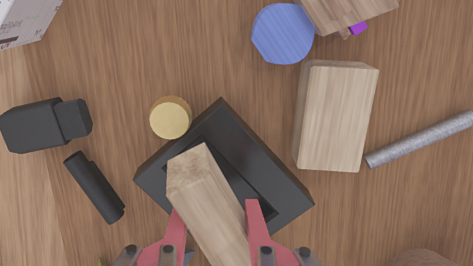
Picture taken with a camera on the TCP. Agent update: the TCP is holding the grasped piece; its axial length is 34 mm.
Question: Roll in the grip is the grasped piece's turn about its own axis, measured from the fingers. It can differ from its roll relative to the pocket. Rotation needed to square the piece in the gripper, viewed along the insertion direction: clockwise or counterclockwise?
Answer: Clockwise

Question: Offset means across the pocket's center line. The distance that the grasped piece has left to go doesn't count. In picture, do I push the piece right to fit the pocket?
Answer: Yes

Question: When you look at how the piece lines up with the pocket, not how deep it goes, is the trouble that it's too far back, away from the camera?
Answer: No

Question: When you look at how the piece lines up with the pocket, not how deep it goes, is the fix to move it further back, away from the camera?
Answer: Yes

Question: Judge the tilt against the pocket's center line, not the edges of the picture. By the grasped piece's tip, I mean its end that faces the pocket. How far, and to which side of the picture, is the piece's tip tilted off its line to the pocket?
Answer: 6° to the left

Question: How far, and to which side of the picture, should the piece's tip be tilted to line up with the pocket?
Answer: 6° to the right

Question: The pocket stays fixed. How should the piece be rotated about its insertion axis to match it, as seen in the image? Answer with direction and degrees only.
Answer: counterclockwise 15 degrees

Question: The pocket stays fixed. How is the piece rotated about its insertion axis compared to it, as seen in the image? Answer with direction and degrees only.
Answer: clockwise 15 degrees

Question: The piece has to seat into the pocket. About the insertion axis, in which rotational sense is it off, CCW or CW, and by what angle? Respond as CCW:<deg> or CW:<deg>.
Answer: CW:15
